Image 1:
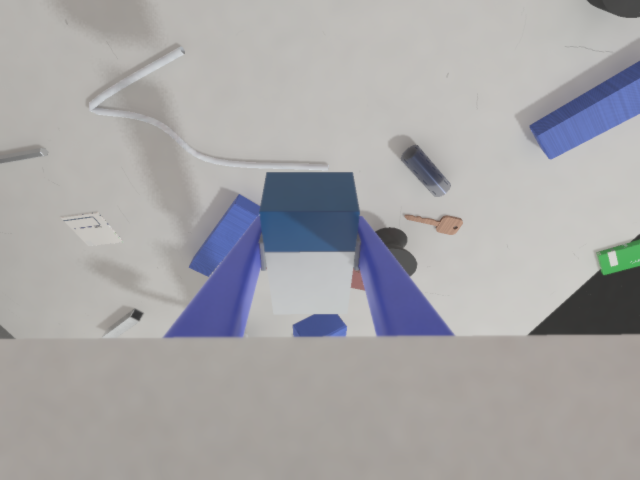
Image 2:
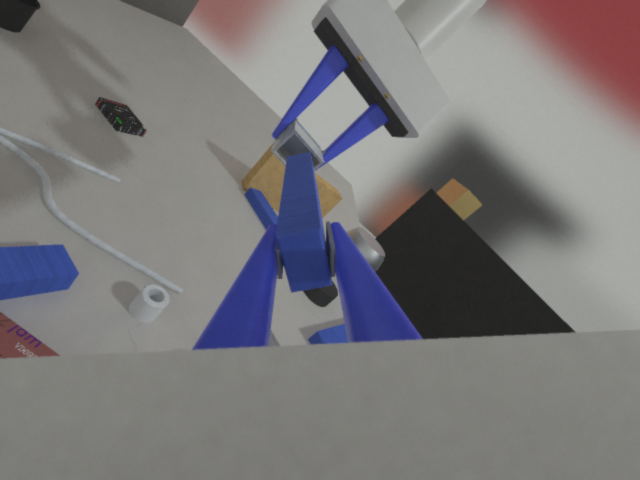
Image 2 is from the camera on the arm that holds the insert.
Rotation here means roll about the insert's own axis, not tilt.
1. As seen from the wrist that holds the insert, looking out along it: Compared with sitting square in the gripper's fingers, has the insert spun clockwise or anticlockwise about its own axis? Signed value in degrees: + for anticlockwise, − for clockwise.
+9.8
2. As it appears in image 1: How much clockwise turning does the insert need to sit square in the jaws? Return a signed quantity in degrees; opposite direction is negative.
-9.8
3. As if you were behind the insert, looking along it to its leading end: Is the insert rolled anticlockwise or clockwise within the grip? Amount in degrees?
anticlockwise, 9.8 degrees
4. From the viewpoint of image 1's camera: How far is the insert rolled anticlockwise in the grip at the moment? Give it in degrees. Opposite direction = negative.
-9.8
